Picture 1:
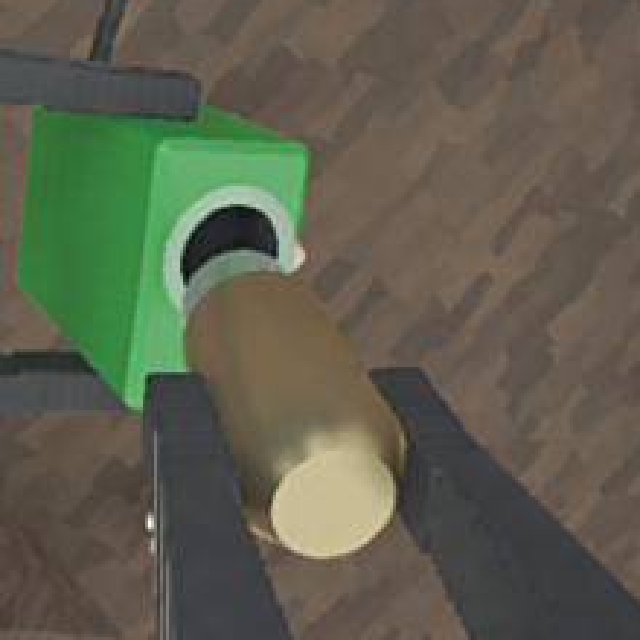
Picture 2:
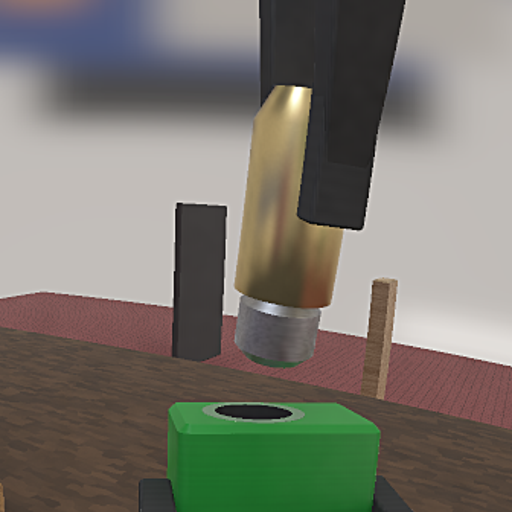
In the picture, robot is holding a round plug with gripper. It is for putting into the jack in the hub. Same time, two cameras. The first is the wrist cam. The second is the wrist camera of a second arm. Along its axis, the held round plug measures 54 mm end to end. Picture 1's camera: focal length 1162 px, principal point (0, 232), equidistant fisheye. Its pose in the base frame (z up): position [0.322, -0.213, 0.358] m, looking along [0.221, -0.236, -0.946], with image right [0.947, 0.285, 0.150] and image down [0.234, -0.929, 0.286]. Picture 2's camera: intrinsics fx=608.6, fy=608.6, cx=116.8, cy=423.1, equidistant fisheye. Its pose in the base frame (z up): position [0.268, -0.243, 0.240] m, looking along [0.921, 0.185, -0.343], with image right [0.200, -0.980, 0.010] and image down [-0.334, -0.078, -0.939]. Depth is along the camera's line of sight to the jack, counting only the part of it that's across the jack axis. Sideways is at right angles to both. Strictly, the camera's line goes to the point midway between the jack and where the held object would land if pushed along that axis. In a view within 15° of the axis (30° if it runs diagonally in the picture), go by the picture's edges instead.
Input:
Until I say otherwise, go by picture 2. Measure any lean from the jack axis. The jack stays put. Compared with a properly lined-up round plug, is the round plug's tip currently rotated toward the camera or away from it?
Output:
The tip is rotated 15° away from the camera.
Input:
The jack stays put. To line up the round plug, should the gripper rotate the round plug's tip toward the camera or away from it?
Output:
Rotate the tip 15° toward the camera.
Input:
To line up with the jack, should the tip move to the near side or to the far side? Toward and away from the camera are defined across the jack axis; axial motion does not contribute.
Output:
Far side
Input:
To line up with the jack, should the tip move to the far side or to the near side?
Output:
Far side
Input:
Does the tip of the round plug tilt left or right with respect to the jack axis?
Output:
Left
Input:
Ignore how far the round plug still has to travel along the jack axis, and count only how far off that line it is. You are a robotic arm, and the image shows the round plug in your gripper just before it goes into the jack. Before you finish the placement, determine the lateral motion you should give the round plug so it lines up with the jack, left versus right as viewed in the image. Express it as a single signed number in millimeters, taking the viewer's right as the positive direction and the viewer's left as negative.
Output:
-3.5 mm
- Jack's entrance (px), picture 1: (230, 257)
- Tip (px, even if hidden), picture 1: (236, 299)
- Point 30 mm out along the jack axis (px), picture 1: (333, 325)
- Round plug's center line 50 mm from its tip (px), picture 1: (323, 482)
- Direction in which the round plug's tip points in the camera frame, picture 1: [0.00, -0.33, 0.94]
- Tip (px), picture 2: (271, 357)
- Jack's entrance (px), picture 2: (253, 411)
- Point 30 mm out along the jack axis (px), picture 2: (257, 273)
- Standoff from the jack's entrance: 12.6 mm
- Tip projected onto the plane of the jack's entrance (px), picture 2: (269, 416)
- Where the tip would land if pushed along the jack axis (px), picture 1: (198, 272)
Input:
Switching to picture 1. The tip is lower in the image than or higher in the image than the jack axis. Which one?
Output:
Lower
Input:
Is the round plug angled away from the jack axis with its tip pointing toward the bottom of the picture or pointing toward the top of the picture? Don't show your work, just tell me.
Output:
Up
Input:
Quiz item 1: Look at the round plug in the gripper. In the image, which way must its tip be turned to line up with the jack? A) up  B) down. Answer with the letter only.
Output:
B
